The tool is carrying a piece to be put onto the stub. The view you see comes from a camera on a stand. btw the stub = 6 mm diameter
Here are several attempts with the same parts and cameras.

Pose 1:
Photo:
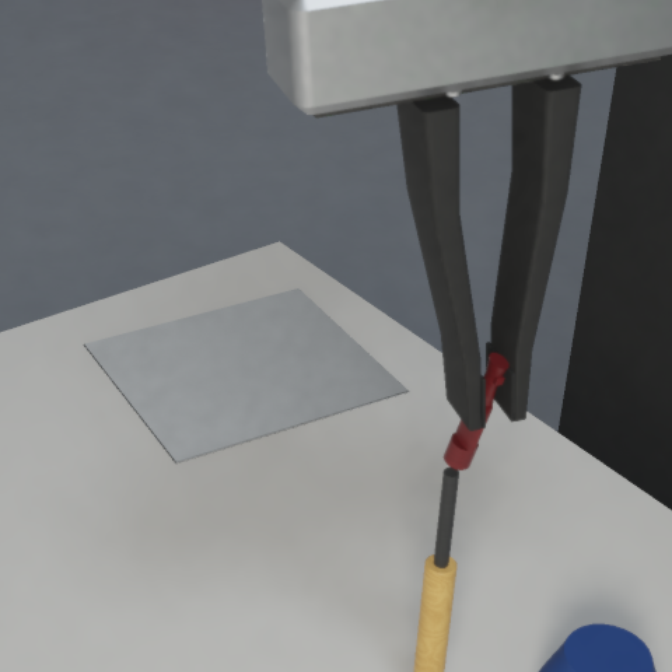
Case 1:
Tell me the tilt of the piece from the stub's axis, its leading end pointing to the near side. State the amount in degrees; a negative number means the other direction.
-2

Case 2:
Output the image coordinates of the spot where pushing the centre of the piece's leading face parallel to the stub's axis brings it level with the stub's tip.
[455, 472]

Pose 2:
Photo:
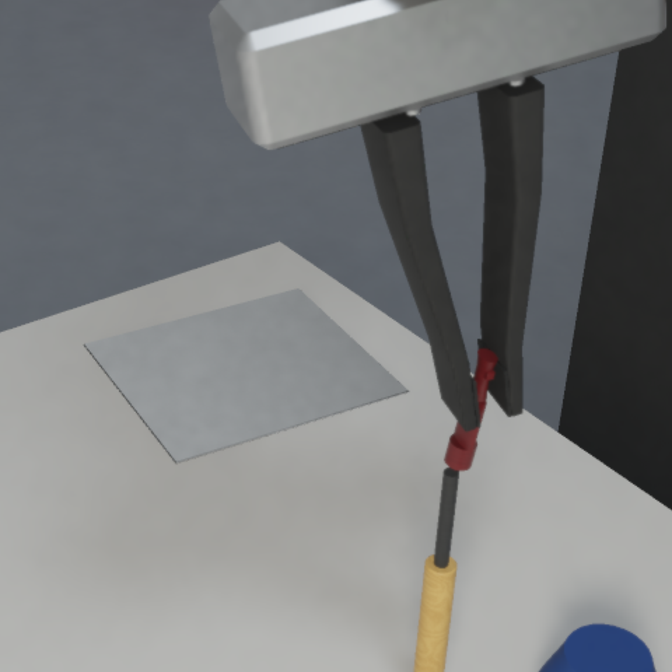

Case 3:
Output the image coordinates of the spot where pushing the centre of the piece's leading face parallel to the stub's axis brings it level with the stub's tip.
[456, 473]

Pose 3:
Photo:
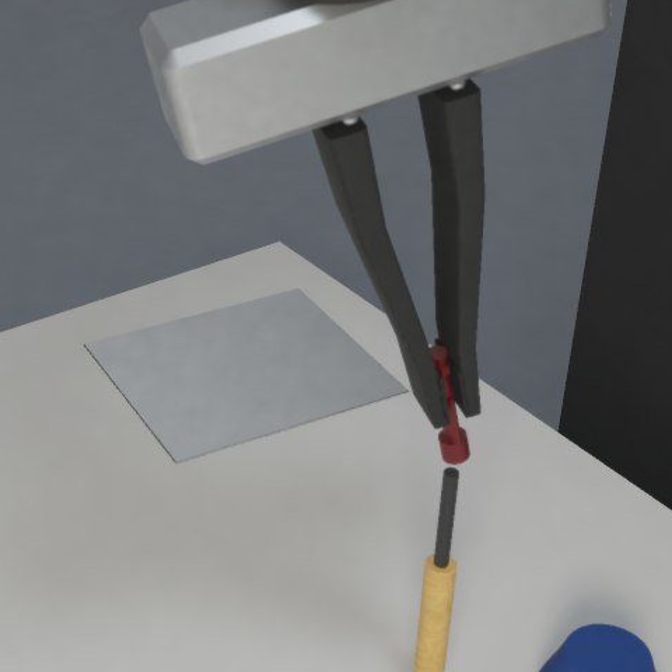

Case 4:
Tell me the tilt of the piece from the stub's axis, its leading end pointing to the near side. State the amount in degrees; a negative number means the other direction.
-6

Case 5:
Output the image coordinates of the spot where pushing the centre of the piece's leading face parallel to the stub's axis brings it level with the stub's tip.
[453, 476]

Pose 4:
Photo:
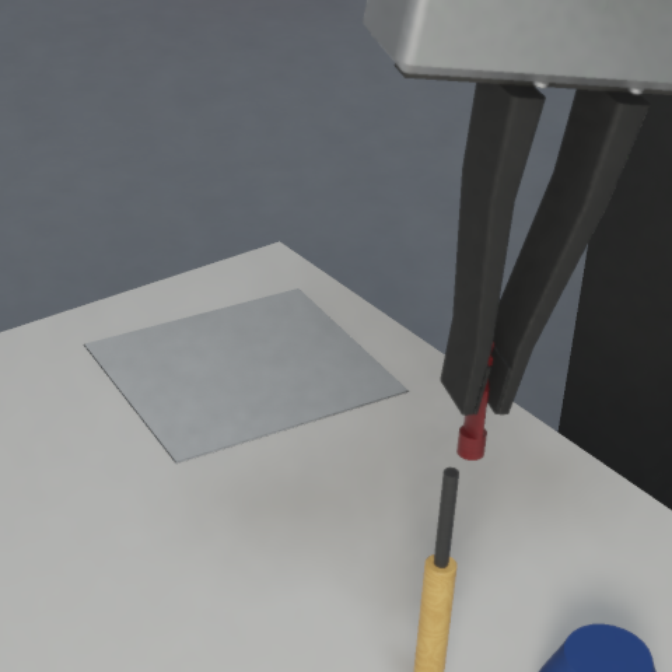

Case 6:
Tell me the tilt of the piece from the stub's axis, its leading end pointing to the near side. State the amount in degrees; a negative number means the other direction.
3

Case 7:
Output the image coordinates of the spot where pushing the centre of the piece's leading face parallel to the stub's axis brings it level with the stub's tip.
[469, 458]

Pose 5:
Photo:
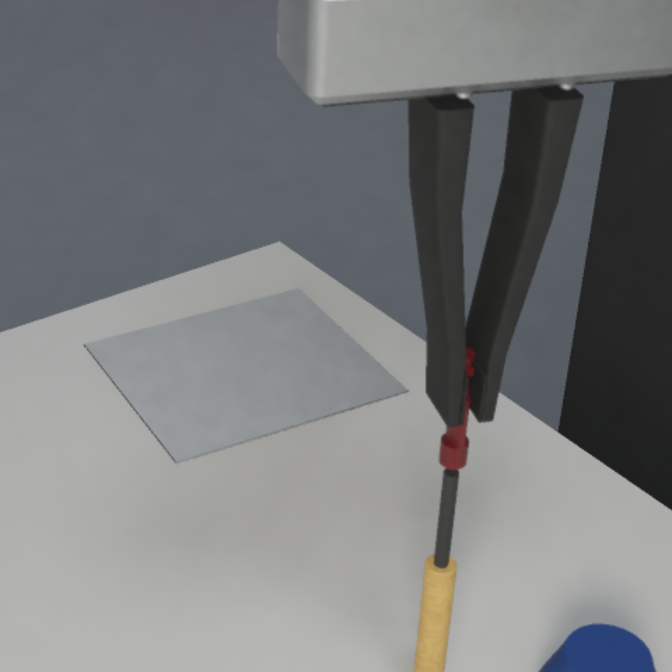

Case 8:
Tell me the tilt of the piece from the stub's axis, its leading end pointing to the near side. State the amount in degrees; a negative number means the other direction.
0

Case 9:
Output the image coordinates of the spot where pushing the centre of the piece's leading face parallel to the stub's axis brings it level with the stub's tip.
[451, 472]

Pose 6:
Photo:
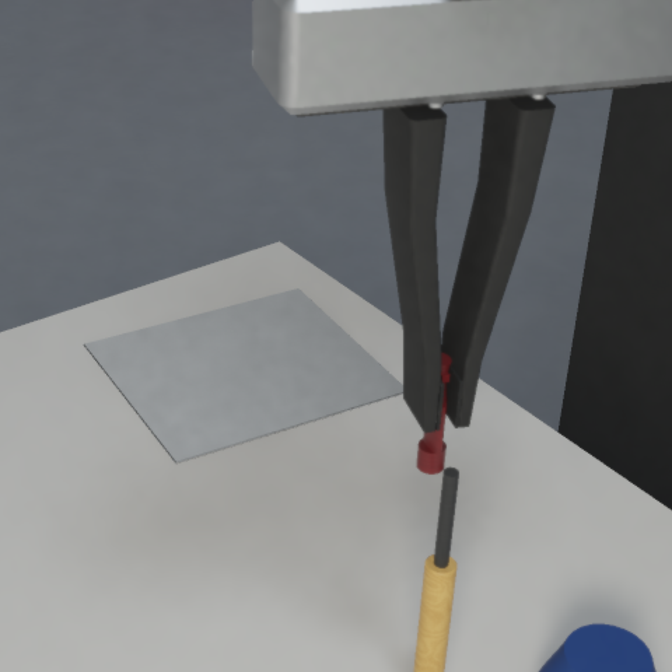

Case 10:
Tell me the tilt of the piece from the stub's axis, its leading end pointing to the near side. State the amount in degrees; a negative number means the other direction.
0

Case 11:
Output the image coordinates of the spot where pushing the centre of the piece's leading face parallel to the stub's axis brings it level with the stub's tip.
[430, 466]

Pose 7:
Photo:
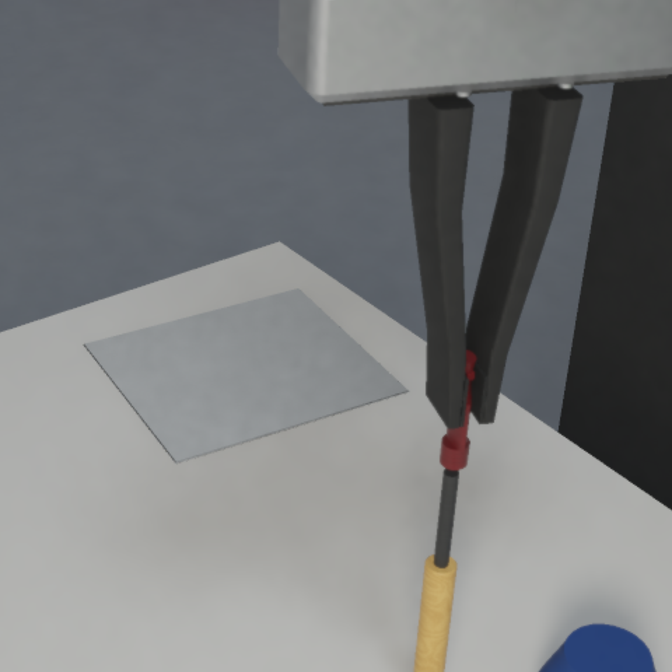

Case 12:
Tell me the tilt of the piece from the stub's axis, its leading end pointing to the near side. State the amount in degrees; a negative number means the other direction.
-2

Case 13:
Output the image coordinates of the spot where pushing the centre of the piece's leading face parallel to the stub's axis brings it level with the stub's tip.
[452, 470]

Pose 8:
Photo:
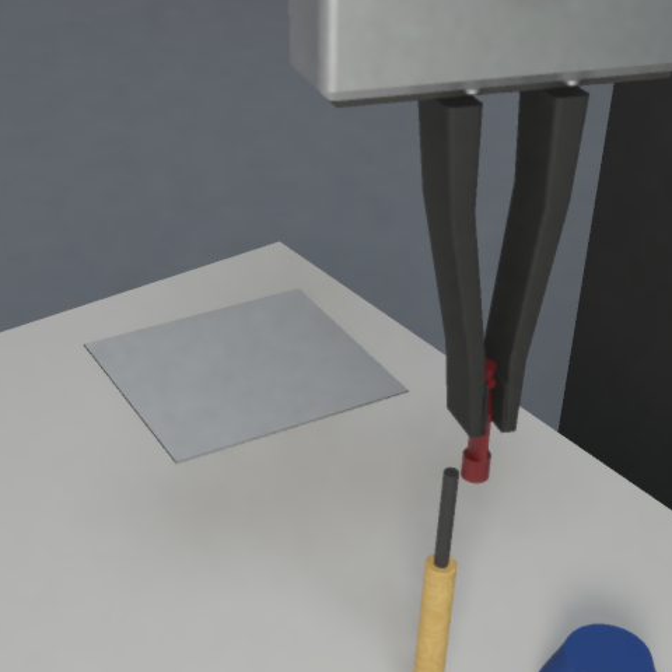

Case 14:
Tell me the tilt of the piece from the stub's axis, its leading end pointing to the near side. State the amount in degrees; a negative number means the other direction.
2

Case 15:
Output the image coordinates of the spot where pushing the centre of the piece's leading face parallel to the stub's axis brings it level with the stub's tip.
[474, 476]
